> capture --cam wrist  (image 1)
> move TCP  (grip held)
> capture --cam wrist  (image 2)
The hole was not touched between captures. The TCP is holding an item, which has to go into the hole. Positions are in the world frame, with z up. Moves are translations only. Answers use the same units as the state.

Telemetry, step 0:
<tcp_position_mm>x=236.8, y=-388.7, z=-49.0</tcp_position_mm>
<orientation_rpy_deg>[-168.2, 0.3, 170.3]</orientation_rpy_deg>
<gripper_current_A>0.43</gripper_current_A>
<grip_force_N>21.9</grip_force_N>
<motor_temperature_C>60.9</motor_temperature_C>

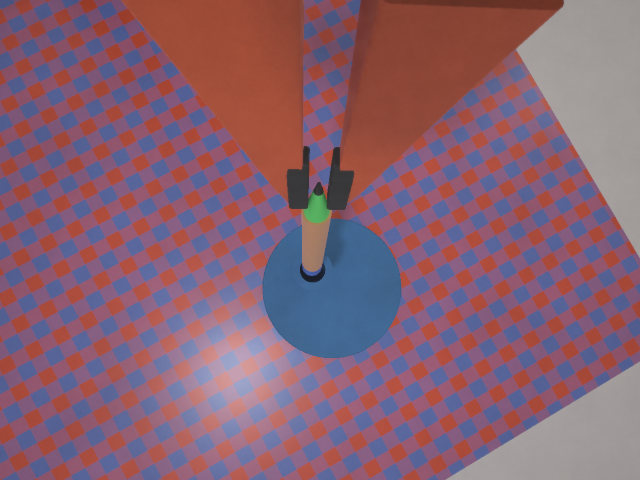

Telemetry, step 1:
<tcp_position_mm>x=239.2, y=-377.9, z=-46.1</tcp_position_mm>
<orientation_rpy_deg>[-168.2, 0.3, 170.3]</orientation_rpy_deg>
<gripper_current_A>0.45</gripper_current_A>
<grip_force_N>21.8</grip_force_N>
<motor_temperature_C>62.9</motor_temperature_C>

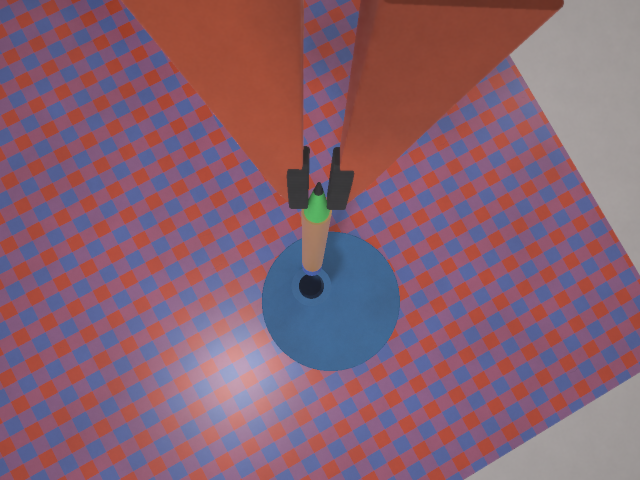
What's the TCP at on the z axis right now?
-46.1 mm

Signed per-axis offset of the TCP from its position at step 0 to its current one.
x=2.4, y=10.8, z=2.9
